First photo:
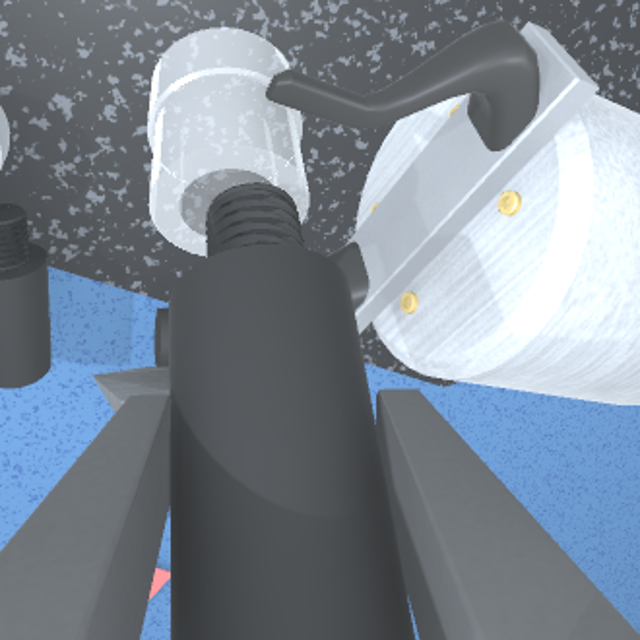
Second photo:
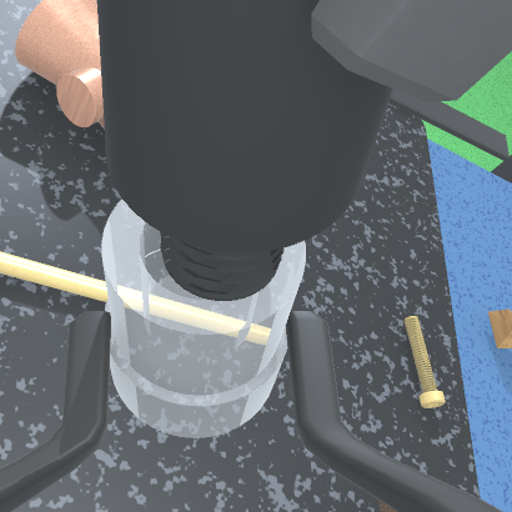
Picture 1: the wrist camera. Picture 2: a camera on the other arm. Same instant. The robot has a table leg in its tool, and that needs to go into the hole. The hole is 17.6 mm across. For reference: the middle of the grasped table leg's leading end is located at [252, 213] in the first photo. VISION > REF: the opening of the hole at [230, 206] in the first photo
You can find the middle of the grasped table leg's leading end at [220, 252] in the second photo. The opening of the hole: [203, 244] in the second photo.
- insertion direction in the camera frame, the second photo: [-0.02, 0.47, 0.88]
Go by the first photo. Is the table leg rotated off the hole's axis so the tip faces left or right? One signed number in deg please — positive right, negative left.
0
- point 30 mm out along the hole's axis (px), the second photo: [221, 54]
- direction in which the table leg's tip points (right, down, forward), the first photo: [-0.10, -0.68, 0.73]
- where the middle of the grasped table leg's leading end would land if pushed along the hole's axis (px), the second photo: [219, 263]
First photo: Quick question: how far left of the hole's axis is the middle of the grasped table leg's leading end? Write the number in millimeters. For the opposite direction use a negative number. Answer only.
-3.6
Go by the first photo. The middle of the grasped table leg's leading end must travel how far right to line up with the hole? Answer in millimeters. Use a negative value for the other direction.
-3.6
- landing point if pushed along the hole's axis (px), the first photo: [251, 203]
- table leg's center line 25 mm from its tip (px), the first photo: [264, 341]
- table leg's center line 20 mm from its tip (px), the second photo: [236, 137]
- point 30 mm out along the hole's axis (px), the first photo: [239, 361]
